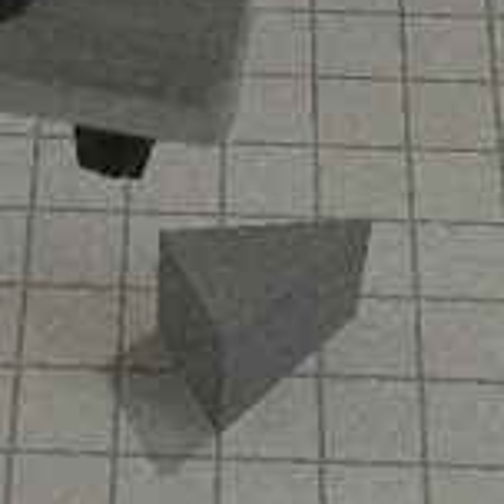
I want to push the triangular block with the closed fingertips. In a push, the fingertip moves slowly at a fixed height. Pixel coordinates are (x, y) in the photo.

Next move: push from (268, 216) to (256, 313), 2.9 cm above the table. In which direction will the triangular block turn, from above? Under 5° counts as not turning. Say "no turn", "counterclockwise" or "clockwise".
clockwise
